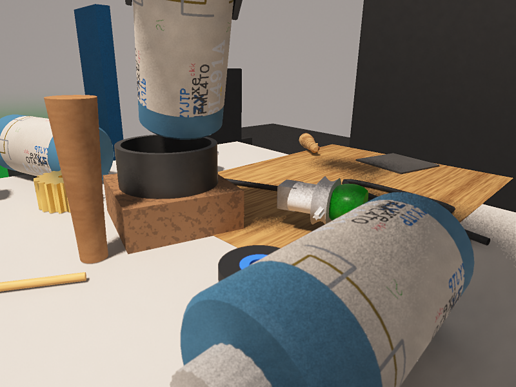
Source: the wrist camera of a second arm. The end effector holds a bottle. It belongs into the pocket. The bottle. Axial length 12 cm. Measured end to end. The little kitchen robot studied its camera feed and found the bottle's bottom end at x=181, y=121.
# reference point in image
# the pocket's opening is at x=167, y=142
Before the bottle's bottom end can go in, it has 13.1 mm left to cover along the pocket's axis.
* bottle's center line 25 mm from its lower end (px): x=182, y=85
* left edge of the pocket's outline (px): x=120, y=144
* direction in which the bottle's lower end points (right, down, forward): [-0.14, 0.80, 0.58]
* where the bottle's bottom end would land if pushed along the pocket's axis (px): x=182, y=140
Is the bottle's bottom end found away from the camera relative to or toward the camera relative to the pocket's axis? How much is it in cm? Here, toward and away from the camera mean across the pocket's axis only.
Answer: Unclear from this view: probably between 0.30 cm away and 1.70 cm away. I'd look again from closer, or from another side.
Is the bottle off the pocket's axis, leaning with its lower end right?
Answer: no
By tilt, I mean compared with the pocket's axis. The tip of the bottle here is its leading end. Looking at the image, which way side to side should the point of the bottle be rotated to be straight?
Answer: Right
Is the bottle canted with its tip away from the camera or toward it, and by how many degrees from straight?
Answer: Tip away from the camera, 17°
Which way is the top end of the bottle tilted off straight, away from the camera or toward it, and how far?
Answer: Toward the camera, 17 degrees
